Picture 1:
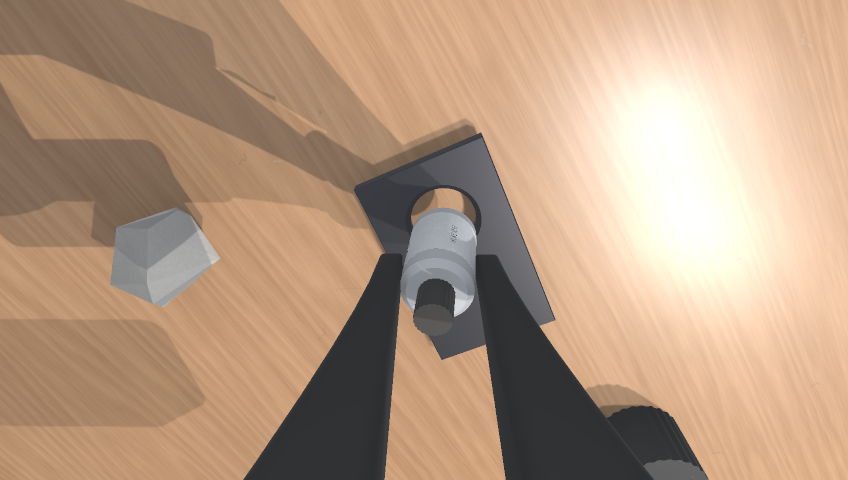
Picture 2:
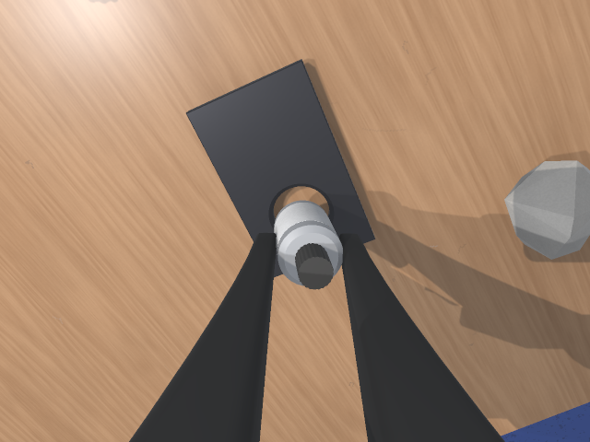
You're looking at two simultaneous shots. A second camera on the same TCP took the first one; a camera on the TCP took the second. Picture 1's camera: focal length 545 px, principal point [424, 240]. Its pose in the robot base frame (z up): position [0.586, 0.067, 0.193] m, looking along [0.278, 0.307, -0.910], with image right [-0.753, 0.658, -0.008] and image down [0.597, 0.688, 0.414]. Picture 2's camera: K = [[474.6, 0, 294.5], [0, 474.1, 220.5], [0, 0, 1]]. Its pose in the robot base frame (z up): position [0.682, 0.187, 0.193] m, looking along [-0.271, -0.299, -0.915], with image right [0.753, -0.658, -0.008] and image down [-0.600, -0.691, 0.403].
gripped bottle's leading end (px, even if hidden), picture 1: [444, 233]
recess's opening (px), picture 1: [443, 221]
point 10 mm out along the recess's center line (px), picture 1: [444, 232]
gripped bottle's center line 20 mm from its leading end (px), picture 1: [440, 265]
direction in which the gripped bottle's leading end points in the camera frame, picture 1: [0.10, -0.51, 0.86]
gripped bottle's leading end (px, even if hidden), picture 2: [301, 225]
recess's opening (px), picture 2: [301, 214]
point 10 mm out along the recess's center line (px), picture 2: [301, 224]
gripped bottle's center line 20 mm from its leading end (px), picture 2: [306, 242]
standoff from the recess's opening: 1.12 cm
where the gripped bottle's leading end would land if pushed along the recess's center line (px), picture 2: [301, 214]
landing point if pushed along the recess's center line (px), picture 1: [443, 221]
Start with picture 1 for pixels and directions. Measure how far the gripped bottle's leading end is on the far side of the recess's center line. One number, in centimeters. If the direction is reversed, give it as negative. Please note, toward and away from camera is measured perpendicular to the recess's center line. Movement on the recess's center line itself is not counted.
0.00
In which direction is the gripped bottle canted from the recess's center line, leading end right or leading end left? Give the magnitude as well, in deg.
6° right
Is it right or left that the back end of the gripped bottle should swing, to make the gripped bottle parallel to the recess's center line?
right
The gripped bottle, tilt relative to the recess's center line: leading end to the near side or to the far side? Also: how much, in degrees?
6° to the near side
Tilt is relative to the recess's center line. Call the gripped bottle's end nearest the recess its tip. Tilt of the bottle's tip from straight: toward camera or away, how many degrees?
Toward, 6°
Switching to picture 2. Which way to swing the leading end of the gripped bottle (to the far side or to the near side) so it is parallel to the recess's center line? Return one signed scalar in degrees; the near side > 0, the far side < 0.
6
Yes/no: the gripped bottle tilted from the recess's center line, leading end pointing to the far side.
yes
